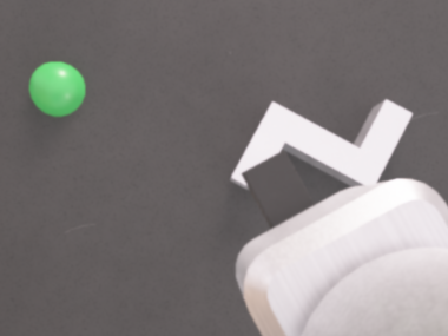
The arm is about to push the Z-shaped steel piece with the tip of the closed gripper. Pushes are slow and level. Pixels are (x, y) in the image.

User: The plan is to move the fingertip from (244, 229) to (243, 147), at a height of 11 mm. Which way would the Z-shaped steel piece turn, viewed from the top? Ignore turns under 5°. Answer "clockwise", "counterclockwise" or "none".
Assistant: clockwise
